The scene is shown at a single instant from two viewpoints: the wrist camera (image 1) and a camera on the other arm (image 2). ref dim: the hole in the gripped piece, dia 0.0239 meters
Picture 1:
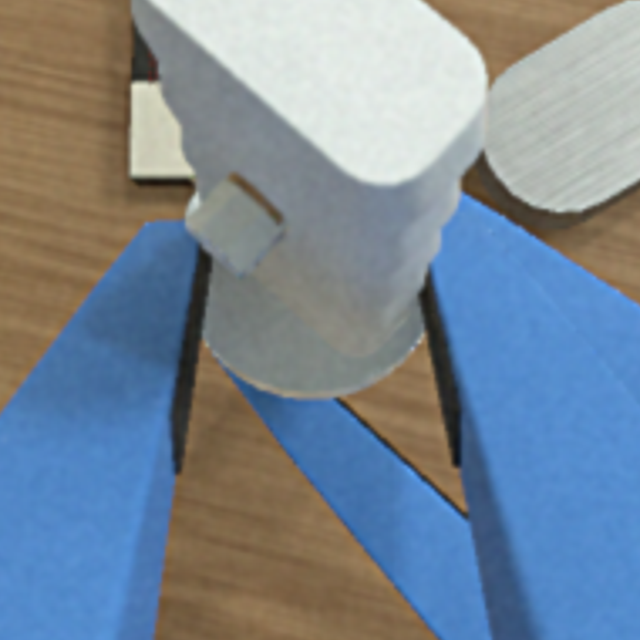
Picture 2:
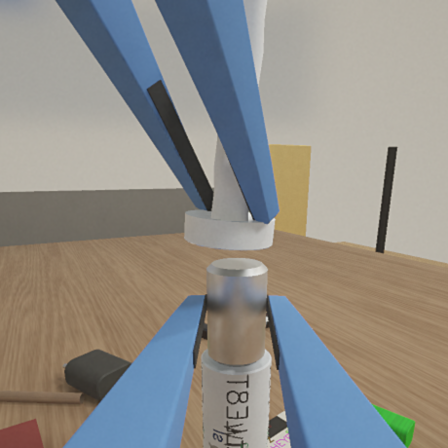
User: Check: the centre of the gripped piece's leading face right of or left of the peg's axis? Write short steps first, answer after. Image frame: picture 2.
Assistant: Leading end at [228, 241], peg at [236, 263]
Gap along the axis ≈ 9.4 mm
Pushed straight on, it lands at [228, 268]
Its miss has a component of 8.6 px left
Scale that way ≈ 2.82 px/mm
Offset = 8.6 / 2.82 = 3.0 mm
So: Left
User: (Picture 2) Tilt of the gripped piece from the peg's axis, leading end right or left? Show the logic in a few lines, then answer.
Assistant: Leading end at [228, 241]
50 mm back along its center line: [240, 72]
If it were straight, that would be at [228, 72]
The difference has a component of 12.1 px right
At about 3.39 px/mm, that's 12.1 / 3.39 = 3.6 mm
Its tail end leans asin(3.6 / 50) = 4° that way, so its leading end points left
So: Left
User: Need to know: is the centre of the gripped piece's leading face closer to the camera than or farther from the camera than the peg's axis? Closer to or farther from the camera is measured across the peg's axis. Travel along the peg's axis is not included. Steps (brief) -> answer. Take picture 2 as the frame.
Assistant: Leading end at [228, 241], peg at [236, 263]
Gap along the axis ≈ 9.4 mm
Pushed straight on, it lands at [228, 268]
Its miss has a component of 4.7 px closer to the camera
Scale that way ≈ 0.66 px/mm
Offset = 4.7 / 0.66 = 7.1 mm
So: Closer
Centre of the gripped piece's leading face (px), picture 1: [311, 272]
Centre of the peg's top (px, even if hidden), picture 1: [290, 228]
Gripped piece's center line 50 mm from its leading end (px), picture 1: [308, 146]
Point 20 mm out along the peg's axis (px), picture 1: [275, 194]
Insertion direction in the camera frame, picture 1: [0.08, 0.17, 0.98]
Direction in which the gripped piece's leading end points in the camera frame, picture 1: [0.02, 0.22, 0.98]
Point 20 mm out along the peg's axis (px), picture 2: [237, 207]
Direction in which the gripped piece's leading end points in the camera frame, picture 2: [-0.07, 0.94, 0.32]
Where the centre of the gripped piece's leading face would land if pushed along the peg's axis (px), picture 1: [316, 284]
